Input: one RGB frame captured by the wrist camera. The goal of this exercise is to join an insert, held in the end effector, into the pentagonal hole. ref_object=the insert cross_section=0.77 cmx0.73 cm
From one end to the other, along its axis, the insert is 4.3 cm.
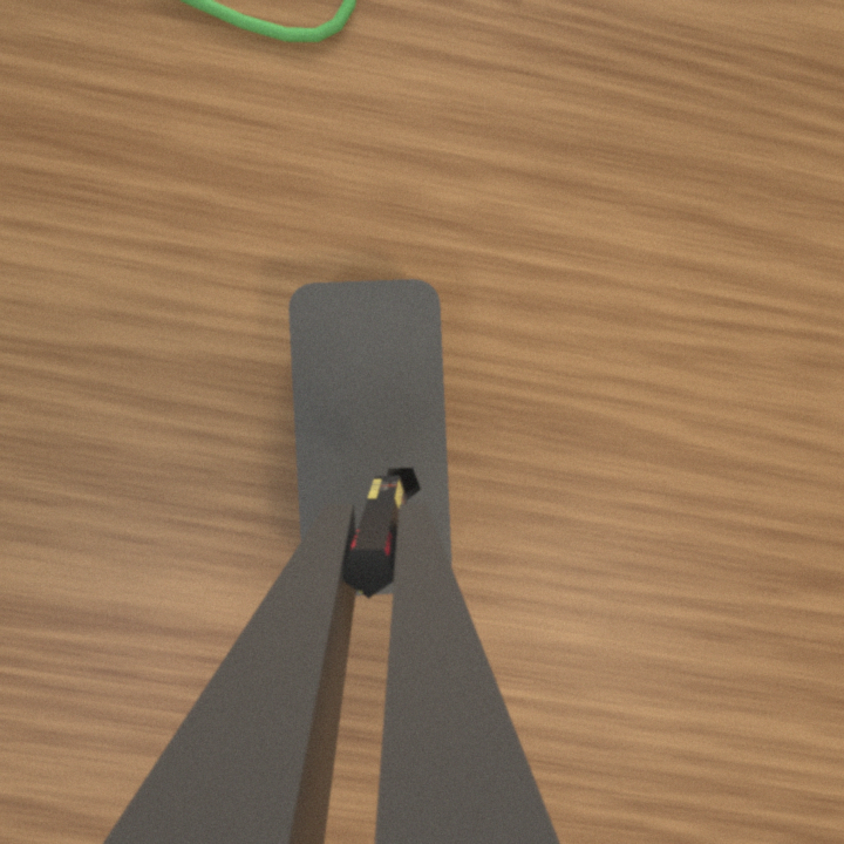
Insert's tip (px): (387, 492)
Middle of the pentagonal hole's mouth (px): (401, 484)
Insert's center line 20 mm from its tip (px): (380, 522)
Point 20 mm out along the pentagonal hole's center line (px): (404, 495)
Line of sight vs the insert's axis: 15.2 degrees
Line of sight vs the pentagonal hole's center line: 6.4 degrees
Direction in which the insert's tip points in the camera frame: [0.01, -0.17, 0.99]
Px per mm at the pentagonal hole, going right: 4.3
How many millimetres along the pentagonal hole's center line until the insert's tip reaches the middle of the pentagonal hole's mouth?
Hard to tell from nearly end-on: about 24 to 43 mm. A side view would help.
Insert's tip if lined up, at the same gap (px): (405, 500)
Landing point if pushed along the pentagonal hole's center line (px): (386, 477)
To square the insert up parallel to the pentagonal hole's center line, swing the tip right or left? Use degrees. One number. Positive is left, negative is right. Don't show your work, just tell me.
4.0
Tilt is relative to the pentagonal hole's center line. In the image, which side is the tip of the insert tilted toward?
Right
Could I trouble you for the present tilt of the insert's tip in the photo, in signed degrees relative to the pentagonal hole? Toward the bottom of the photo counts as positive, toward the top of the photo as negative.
-7.9°
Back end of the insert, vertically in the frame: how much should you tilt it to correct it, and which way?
7.9°, up
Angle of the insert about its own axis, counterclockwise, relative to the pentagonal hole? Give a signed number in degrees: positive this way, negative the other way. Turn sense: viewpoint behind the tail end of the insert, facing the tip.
-2.4
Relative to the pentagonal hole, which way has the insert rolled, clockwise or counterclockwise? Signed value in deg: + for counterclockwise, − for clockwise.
-2.4
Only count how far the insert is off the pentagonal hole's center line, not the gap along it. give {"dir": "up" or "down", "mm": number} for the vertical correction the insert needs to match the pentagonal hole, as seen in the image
{"dir": "down", "mm": 1.6}
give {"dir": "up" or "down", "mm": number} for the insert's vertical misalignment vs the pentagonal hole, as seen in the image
{"dir": "up", "mm": 1.6}
